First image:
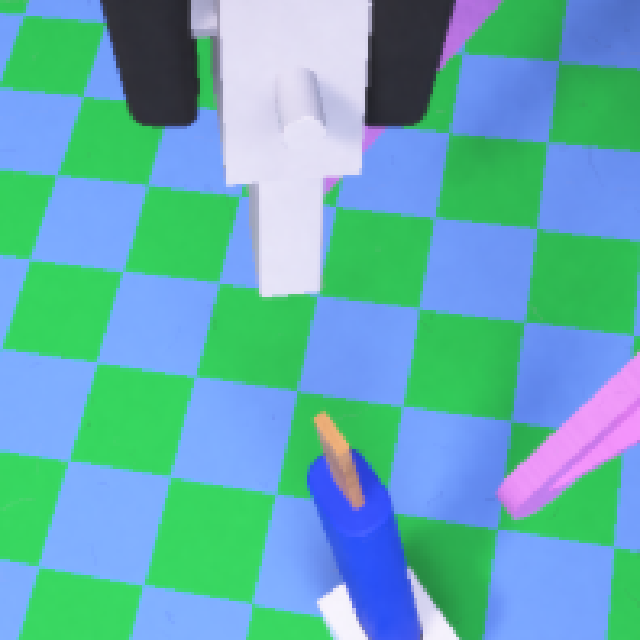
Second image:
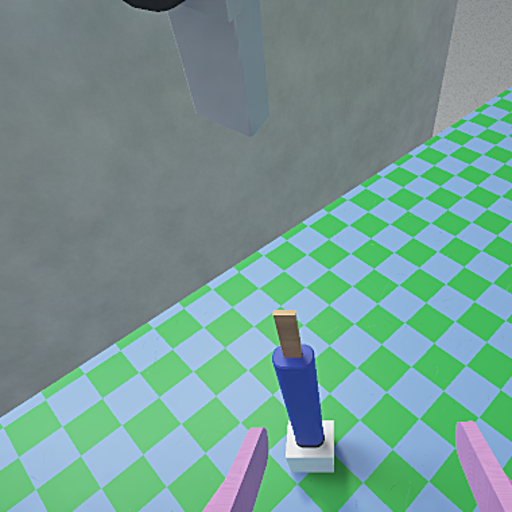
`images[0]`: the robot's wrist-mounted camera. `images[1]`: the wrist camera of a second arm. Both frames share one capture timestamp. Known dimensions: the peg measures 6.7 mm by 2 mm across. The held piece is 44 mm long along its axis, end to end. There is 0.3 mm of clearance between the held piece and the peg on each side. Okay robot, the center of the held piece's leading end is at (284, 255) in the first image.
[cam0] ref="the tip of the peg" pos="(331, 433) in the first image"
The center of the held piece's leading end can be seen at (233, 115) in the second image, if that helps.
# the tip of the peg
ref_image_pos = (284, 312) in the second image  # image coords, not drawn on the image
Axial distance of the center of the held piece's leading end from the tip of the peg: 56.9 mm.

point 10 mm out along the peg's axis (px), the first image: (323, 406)
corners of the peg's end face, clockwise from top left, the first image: (312, 418), (324, 410), (350, 447), (338, 455)
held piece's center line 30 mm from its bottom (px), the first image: (285, 51)
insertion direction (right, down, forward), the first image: [0.14, 0.53, 0.84]
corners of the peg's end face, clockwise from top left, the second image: (273, 309), (295, 309), (295, 315), (272, 315)
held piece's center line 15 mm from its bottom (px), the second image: (215, 20)
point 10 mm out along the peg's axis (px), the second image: (279, 290)
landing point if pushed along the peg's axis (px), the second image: (278, 312)
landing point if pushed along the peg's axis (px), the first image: (339, 442)

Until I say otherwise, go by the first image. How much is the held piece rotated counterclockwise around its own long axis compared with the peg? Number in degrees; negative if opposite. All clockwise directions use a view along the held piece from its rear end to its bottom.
-24.6

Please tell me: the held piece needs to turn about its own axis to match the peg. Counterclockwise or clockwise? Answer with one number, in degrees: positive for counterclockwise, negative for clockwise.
24.6

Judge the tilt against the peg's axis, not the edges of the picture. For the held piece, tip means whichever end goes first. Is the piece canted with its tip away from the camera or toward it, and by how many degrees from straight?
Tip toward the camera, 9.3°

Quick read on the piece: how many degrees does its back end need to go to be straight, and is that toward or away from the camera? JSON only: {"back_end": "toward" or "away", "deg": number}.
{"back_end": "toward", "deg": 9.3}

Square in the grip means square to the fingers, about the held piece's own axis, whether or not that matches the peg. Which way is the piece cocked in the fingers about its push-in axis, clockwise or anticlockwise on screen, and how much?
anticlockwise, 6.9°

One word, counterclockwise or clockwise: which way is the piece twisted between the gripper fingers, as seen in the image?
counterclockwise

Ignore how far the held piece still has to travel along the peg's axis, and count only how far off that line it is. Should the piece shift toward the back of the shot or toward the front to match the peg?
Toward the back

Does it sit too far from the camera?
No.

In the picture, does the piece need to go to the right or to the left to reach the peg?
It needs to go to the left.

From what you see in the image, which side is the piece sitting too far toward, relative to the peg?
The right

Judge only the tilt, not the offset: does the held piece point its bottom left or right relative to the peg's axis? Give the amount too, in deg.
left, 10.6 degrees

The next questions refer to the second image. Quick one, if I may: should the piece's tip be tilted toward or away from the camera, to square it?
Toward

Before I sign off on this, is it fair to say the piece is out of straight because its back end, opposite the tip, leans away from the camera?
No
